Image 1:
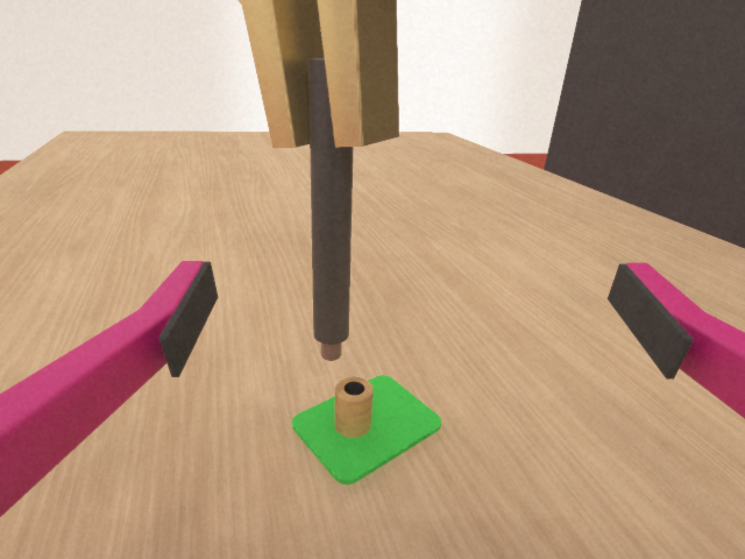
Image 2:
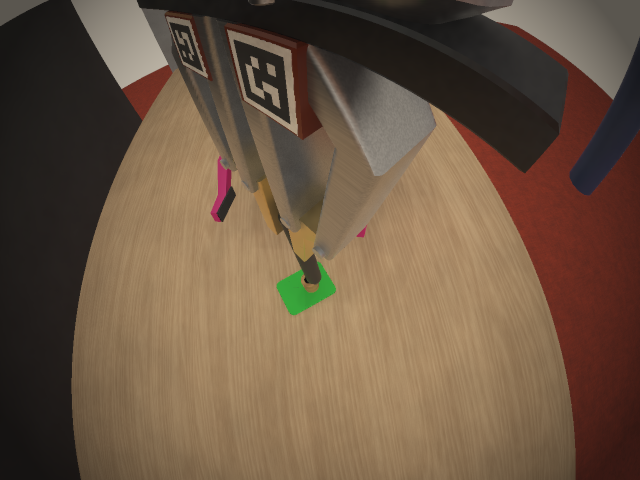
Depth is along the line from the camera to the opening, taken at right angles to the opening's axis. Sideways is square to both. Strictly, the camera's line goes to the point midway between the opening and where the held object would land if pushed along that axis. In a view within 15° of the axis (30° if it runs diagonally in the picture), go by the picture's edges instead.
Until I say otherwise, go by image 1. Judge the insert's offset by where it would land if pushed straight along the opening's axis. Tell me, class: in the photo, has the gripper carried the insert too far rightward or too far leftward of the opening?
It has carried it too far leftward.
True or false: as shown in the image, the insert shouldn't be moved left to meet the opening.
True
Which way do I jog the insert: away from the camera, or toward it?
toward
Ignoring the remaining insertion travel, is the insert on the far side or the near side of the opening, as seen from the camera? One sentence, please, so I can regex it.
It is on the far side.
